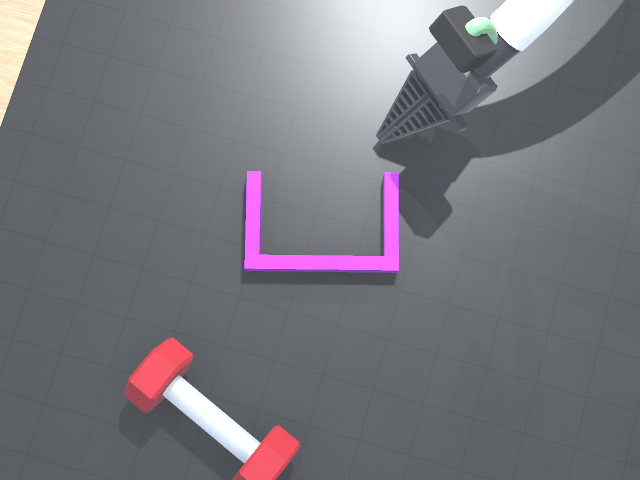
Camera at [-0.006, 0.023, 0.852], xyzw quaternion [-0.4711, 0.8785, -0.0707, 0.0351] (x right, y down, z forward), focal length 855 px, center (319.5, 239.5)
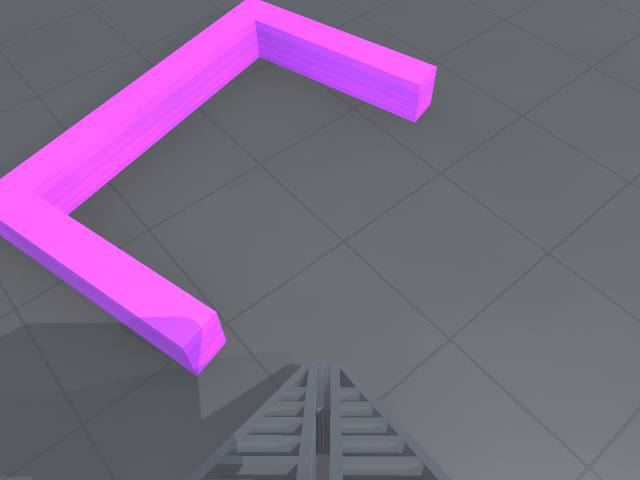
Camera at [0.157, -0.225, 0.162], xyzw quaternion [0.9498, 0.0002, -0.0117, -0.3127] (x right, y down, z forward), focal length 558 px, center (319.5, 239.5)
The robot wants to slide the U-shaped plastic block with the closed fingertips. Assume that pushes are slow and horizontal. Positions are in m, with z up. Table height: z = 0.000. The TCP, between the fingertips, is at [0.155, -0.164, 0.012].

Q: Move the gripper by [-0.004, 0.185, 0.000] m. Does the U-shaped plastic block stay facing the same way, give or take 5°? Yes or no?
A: No

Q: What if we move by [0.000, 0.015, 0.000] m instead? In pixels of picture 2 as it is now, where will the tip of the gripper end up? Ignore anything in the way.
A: [324, 335]

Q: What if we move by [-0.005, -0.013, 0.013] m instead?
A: [304, 413]
